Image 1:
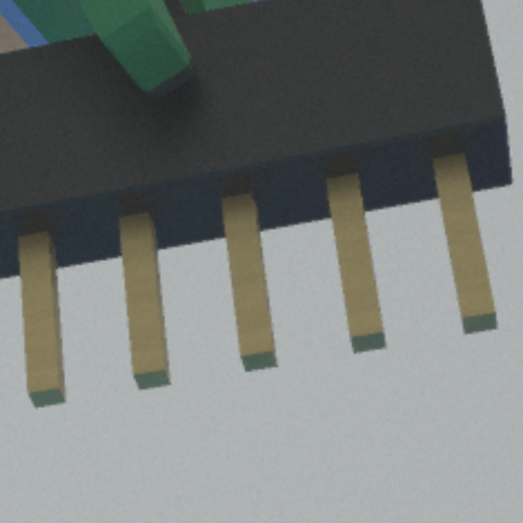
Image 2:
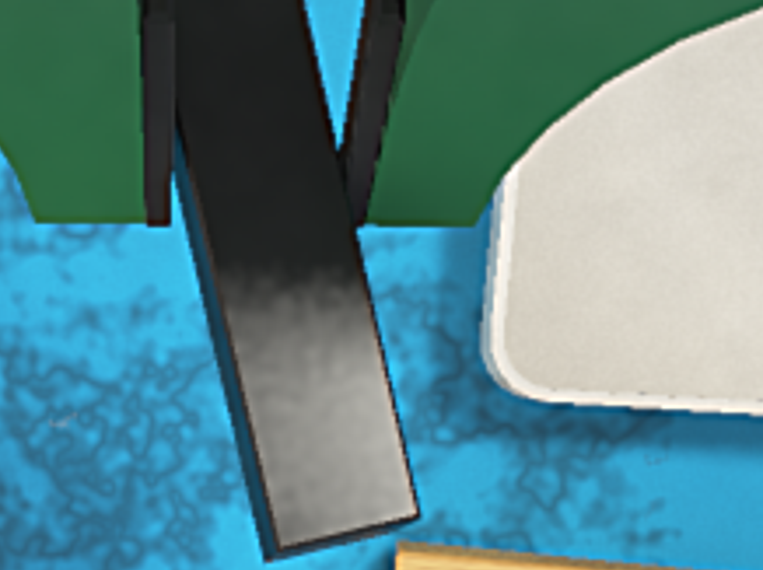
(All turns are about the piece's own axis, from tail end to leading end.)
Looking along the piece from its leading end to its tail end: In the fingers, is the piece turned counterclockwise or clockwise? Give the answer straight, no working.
clockwise
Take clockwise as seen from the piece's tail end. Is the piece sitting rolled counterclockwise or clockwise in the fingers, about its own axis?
counterclockwise
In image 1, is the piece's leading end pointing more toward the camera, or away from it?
toward
